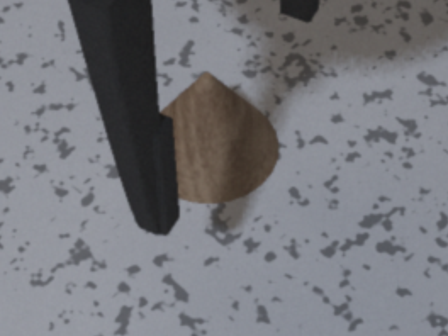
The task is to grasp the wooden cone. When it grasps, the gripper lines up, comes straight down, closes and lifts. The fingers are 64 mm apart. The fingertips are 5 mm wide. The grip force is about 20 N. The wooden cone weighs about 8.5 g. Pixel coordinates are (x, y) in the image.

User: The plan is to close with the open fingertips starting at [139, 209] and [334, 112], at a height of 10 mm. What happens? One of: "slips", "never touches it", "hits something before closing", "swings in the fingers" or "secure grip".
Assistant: slips
